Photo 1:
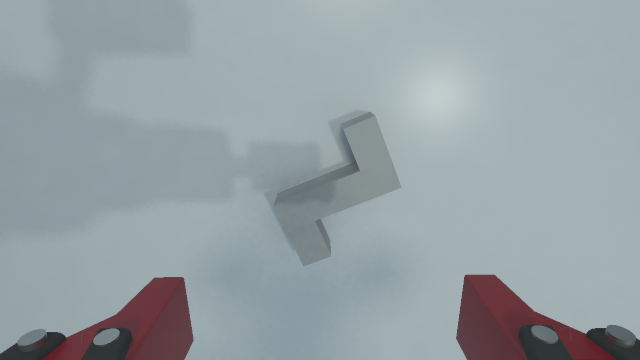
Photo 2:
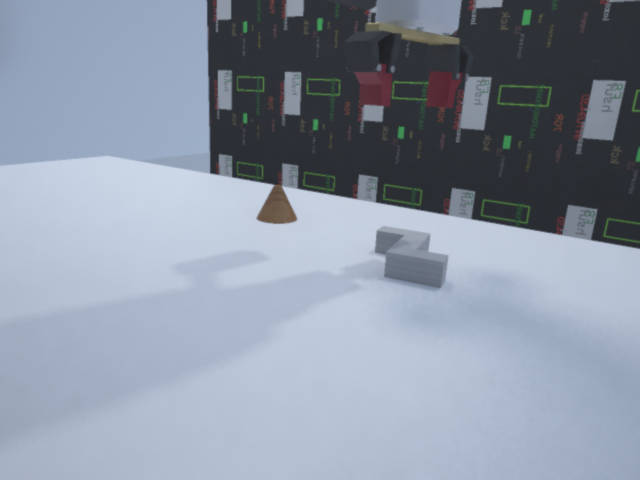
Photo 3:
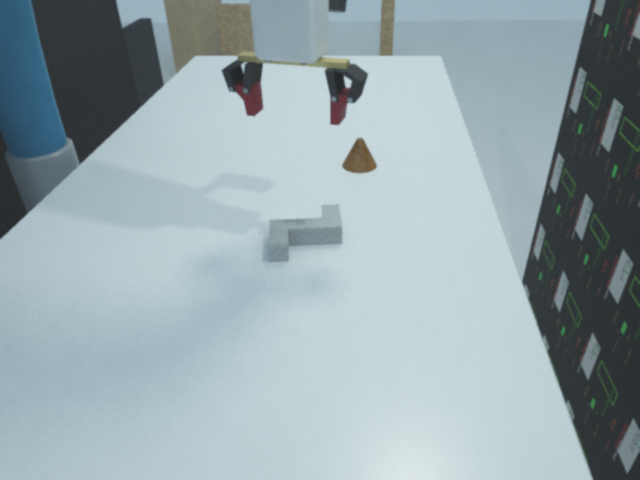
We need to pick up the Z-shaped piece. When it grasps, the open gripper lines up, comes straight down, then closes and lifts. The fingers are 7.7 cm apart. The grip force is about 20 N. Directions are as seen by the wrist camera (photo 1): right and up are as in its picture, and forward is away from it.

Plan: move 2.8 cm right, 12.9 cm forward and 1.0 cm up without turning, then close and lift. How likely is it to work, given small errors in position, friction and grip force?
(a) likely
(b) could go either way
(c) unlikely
c

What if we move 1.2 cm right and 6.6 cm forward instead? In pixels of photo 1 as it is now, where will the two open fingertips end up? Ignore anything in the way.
[267, 257] and [427, 255]

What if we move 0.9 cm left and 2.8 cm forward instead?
[193, 281] and [404, 279]

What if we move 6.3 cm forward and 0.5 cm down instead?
[240, 268] and [404, 267]

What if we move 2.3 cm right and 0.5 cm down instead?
[270, 327] and [541, 325]
